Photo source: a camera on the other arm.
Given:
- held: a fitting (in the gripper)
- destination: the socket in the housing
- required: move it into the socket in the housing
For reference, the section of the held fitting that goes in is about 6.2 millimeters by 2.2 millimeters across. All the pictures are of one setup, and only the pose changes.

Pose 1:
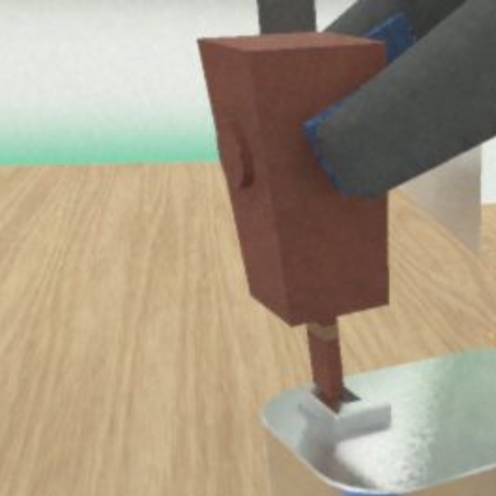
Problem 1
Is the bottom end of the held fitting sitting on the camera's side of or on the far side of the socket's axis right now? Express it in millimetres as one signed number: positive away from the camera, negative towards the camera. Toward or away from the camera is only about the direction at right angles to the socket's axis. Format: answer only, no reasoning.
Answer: 1.4
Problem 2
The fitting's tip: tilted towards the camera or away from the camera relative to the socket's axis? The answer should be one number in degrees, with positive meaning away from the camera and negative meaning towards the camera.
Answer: 3
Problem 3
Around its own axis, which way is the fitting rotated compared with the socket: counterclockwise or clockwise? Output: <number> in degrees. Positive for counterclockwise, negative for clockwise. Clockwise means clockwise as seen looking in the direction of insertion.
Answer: 0
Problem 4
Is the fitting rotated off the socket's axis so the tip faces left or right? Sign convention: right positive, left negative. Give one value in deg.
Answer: 2
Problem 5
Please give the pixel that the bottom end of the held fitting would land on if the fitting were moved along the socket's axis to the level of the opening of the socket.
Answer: [329, 390]

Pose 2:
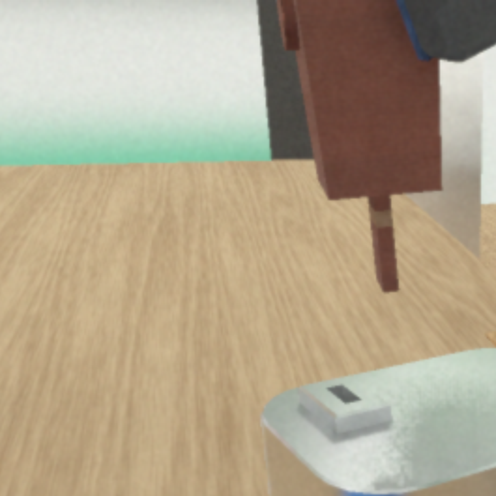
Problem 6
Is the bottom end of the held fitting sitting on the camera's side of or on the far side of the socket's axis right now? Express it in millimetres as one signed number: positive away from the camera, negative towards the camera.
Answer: 0.8
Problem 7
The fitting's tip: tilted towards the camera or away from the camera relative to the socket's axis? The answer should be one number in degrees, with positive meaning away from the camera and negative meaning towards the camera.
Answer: 0
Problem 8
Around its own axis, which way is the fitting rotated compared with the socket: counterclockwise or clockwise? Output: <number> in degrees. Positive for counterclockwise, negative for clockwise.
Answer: -19
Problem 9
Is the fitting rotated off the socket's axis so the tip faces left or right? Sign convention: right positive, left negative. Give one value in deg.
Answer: 4
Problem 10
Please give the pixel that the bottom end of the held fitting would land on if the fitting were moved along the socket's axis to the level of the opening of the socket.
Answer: [391, 390]

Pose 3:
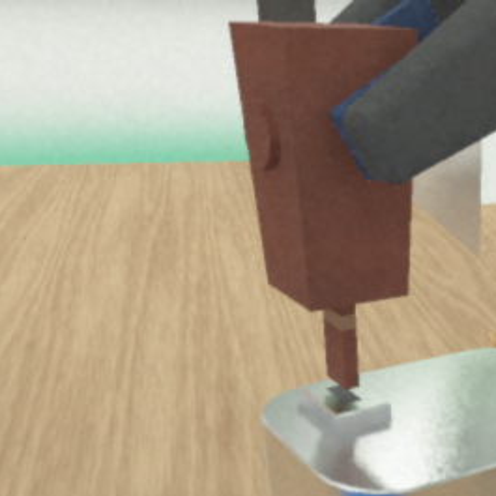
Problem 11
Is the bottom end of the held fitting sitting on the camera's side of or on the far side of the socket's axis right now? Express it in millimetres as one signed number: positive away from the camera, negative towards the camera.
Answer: 0.0
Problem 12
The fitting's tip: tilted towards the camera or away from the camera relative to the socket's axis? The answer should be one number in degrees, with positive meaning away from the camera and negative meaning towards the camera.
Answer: 0
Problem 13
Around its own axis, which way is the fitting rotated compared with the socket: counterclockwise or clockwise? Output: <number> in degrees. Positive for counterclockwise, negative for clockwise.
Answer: 0
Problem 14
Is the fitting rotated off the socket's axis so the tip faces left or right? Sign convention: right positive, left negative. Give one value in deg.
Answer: 0
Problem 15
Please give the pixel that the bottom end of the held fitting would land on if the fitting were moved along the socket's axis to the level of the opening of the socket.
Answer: [343, 394]

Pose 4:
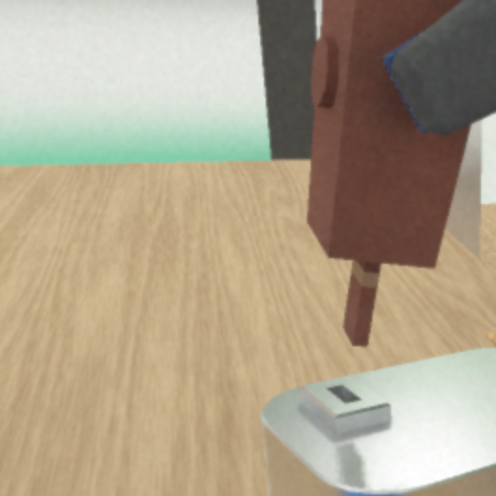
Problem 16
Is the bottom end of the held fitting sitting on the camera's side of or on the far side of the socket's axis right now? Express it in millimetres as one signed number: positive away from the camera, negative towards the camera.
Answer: 1.0
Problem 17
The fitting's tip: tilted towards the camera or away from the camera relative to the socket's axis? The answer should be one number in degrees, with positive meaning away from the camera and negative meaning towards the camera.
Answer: 3
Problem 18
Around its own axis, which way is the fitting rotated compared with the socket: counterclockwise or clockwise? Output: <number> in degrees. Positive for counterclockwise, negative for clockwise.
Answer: -13
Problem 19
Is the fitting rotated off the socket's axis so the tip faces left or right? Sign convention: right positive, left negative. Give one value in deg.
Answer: -11
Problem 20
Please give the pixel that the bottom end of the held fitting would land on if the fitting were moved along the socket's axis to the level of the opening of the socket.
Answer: [357, 390]

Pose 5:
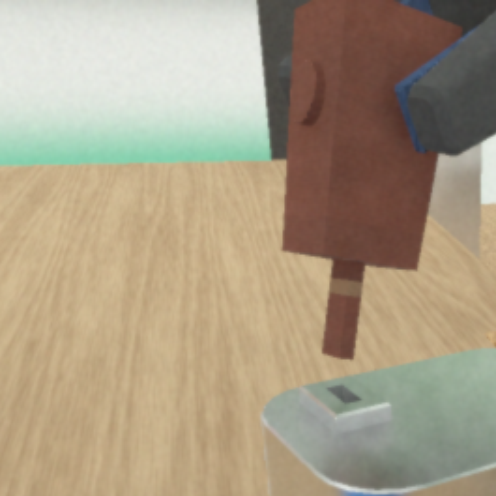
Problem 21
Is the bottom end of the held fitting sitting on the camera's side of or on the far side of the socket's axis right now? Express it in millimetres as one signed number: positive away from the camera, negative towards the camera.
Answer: 1.5
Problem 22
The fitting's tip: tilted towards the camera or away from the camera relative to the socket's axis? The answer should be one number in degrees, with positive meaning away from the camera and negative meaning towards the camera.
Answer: -17
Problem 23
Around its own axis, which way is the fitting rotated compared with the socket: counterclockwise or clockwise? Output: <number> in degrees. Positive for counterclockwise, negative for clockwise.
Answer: -1
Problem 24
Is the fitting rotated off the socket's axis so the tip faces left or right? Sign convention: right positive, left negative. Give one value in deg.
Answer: -10
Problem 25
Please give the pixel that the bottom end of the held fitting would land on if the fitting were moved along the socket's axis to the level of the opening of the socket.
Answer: [339, 390]

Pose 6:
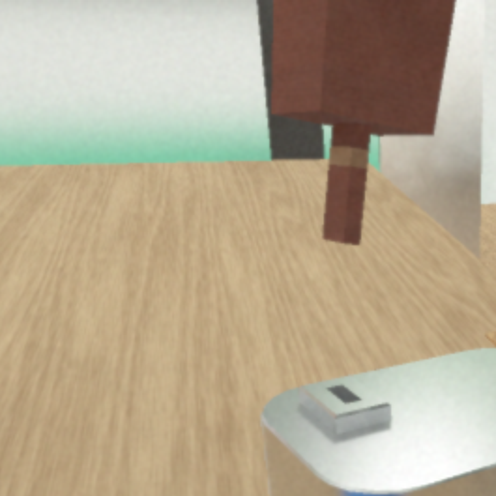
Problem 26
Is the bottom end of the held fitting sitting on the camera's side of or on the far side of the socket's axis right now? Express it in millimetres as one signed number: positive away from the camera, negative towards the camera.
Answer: -10.2
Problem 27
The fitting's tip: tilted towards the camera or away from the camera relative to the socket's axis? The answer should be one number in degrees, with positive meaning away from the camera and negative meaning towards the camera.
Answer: -12
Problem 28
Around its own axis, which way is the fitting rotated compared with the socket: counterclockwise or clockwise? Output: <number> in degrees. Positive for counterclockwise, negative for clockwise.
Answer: -1
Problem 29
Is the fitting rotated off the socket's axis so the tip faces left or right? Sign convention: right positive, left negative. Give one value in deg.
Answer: -9
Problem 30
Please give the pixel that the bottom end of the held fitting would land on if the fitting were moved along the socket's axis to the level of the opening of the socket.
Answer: [351, 423]

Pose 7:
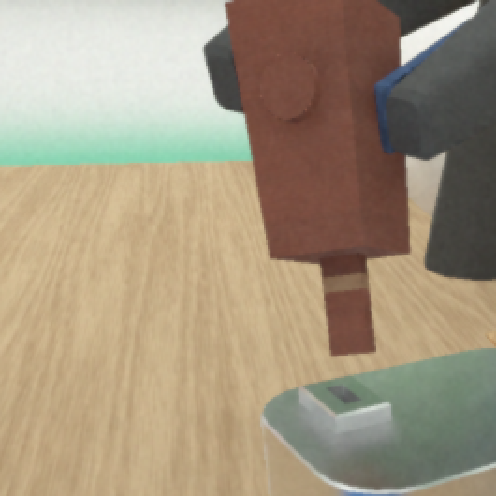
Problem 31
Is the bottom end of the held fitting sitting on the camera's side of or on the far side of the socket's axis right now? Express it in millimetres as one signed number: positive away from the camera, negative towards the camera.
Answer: -1.0
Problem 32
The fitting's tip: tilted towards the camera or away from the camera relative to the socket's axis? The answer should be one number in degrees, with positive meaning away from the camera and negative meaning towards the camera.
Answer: -21
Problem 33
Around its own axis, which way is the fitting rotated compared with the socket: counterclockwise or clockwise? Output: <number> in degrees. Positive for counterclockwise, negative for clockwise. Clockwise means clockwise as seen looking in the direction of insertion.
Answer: 37
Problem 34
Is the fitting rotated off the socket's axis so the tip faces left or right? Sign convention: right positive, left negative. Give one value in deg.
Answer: 3
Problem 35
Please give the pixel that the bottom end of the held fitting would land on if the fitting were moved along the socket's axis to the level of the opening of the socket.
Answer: [355, 396]

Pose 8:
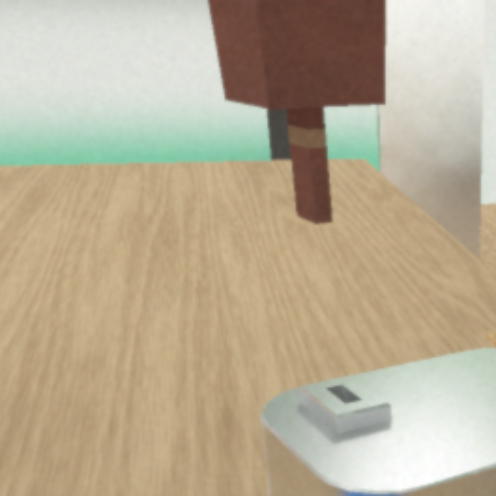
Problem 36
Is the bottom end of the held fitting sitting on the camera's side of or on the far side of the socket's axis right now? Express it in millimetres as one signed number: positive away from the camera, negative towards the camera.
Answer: -4.9
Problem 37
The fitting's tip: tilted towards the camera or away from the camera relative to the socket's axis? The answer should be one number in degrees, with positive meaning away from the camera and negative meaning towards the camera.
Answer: -1
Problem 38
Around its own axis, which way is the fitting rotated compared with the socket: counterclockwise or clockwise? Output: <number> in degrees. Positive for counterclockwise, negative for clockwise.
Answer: 0
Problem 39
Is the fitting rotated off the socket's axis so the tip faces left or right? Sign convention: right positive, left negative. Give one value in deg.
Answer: 1
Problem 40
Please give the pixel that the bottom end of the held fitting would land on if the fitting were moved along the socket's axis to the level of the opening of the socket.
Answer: [327, 408]
